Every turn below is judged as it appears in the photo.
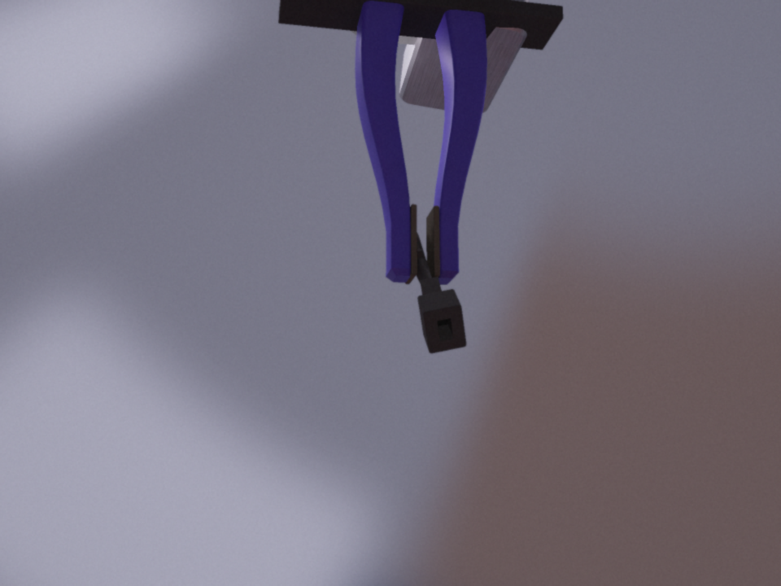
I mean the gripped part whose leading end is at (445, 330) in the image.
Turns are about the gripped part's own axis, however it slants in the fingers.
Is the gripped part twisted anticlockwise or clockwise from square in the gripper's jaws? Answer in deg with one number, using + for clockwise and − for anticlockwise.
-15.8
